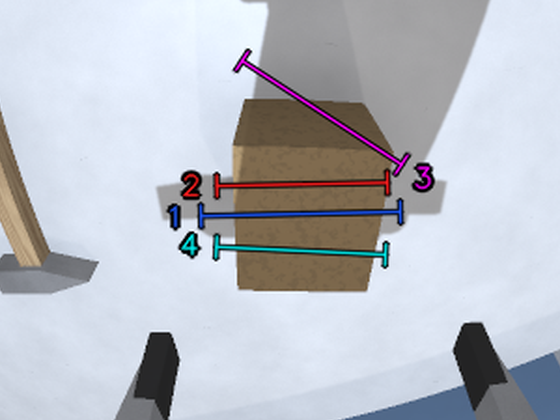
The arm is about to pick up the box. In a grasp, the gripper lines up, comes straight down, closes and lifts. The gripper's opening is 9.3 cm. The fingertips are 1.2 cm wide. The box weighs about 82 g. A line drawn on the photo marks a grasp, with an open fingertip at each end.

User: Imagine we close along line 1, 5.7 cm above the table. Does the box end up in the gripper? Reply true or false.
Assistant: true
